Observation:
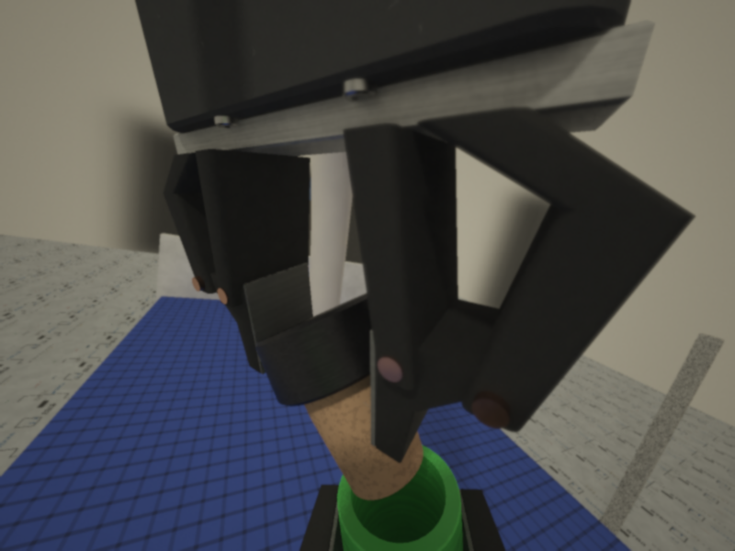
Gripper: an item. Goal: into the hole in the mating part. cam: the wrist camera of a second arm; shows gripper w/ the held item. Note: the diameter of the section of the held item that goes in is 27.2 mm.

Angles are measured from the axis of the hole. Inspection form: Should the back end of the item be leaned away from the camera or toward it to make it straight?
The back end should be leaned 11° toward the camera.
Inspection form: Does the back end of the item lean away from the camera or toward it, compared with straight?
The back end leans 11° away from the camera.
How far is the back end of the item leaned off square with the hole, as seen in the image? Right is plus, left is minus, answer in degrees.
-19°
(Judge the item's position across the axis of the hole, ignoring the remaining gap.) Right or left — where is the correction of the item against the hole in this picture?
Right
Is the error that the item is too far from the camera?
No
